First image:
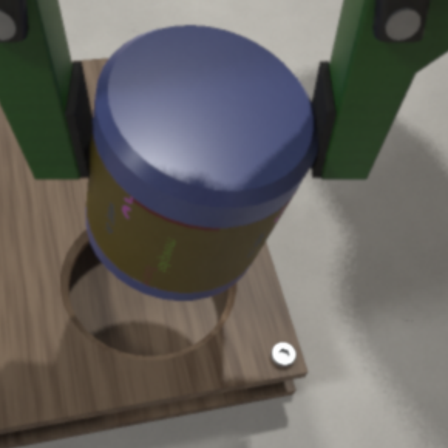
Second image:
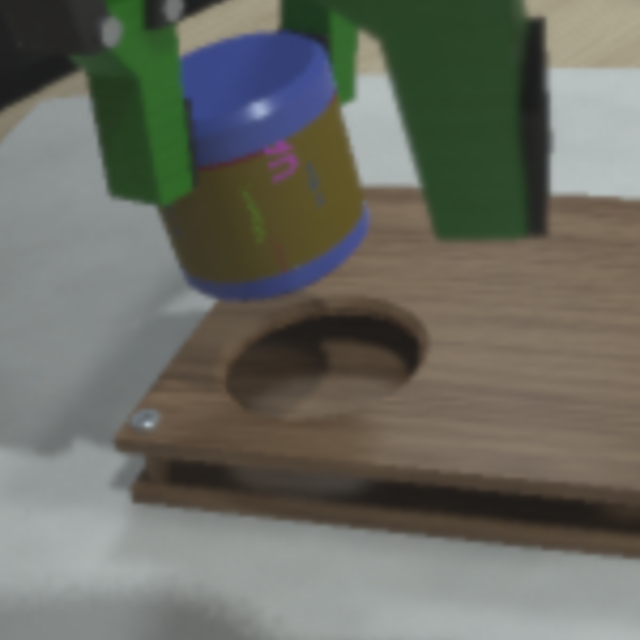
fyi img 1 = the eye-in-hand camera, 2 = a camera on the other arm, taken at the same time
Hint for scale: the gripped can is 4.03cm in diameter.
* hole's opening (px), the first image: (149, 278)
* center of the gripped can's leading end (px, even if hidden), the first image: (173, 225)
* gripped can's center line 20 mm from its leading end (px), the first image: (190, 174)
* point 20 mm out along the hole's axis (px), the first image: (150, 237)
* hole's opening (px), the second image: (320, 353)
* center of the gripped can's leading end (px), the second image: (277, 247)
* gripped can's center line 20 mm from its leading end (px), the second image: (250, 165)
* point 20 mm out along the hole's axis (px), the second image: (307, 275)
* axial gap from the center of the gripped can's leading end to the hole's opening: 29 mm
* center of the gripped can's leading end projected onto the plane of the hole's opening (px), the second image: (298, 364)
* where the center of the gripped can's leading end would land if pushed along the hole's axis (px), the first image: (168, 287)
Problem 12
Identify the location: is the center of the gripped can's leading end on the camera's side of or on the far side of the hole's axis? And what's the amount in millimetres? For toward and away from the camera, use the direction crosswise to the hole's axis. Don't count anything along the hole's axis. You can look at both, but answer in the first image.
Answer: 2 mm to the camera's side
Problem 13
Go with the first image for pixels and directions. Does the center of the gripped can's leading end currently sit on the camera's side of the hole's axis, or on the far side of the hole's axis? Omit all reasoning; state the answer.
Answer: camera's side
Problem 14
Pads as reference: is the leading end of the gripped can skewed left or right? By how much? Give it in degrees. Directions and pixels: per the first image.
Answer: 12.2 degrees left
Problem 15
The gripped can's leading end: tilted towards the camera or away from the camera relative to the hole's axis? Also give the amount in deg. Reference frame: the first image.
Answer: 3.0 degrees away
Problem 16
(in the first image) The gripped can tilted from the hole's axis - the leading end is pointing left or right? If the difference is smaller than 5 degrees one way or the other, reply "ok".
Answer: left
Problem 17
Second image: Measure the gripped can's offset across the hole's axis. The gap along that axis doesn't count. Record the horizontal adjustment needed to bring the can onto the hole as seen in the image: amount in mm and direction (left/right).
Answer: 5 mm right
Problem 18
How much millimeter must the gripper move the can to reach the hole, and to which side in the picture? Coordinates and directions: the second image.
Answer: 5 mm to the right
